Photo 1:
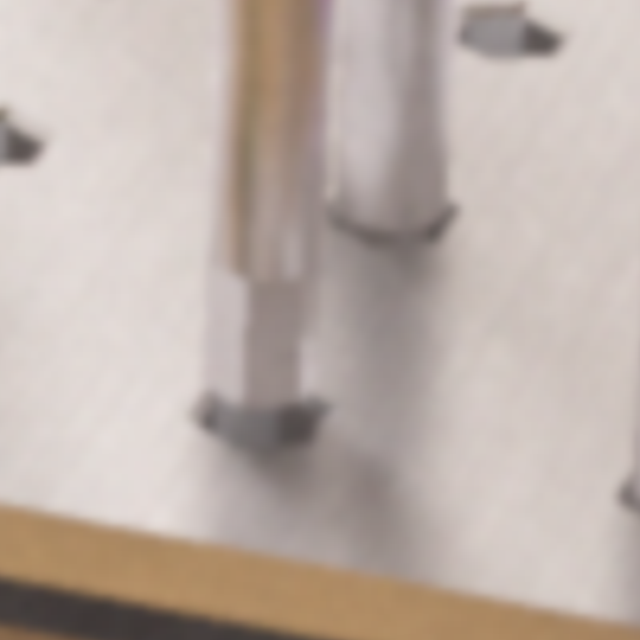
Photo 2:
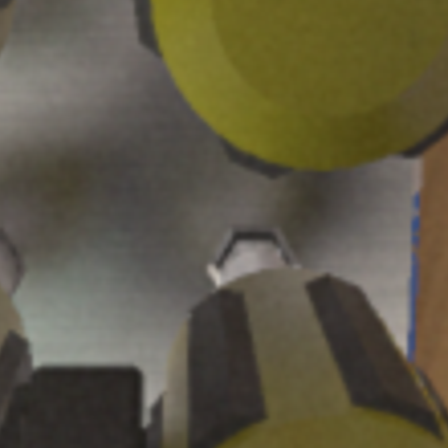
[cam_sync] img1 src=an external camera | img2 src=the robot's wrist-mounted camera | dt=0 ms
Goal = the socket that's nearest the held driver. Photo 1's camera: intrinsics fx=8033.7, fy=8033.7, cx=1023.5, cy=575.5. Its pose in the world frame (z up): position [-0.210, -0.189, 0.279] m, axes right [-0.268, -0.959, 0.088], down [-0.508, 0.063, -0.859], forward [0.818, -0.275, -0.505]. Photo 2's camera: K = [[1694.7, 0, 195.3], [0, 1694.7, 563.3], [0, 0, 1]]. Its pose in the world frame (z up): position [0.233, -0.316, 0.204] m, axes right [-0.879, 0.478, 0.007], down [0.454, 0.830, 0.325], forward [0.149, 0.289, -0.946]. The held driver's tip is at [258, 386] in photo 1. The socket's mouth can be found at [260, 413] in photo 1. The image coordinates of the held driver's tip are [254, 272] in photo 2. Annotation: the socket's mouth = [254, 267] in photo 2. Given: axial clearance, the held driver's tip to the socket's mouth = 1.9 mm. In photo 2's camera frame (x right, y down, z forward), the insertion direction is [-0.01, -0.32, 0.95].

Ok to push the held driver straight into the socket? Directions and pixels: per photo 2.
Yes. It's lined up and straight, so slide it straight in.

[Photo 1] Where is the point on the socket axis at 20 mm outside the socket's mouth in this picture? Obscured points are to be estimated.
[273, 142]

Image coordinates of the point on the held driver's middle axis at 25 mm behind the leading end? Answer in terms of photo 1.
[274, 46]

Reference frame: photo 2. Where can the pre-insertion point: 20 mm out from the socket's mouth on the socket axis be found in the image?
[262, 299]

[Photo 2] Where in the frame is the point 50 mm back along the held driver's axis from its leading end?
[279, 372]

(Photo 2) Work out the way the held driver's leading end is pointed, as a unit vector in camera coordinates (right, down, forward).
[-0.01, -0.32, 0.95]

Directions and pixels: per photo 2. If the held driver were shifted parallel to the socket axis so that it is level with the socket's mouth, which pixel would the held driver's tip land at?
[254, 269]

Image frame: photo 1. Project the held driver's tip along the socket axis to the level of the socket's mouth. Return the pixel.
[257, 412]

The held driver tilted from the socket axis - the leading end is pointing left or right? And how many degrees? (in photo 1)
Left, 0.1°
